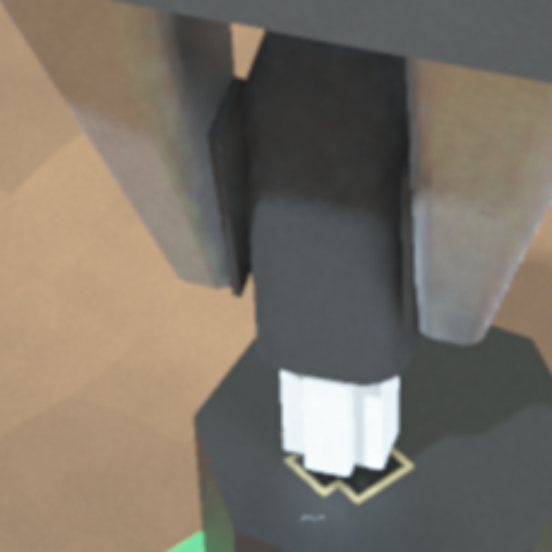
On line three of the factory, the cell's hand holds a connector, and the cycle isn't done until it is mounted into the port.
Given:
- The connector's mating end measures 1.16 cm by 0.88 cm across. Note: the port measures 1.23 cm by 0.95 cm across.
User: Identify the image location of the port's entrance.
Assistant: [347, 450]

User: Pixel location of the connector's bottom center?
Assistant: [341, 441]

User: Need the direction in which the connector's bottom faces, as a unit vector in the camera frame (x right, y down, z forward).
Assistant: [0.03, 0.76, 0.65]

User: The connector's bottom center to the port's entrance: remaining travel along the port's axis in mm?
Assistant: 0.7 mm

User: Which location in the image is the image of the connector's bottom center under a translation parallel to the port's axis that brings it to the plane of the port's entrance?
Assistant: [341, 445]

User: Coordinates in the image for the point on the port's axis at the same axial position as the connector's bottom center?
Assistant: [347, 446]

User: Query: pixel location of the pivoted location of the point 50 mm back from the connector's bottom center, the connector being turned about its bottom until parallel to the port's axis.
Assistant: [346, 87]

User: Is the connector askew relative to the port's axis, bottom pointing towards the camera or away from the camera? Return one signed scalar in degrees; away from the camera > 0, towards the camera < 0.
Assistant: -5.3

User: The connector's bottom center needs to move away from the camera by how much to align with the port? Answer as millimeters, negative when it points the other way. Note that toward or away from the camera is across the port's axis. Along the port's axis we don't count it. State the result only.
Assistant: -0.8

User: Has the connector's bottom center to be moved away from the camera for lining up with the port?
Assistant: No

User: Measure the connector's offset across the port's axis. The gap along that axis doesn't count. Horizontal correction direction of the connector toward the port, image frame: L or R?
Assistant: R

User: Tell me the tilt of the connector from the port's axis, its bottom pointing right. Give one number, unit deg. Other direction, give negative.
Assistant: 1.4

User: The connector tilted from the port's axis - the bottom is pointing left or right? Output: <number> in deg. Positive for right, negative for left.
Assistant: 1.4

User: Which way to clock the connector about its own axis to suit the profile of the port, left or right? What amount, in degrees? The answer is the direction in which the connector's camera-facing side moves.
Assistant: Left, 32.6 degrees
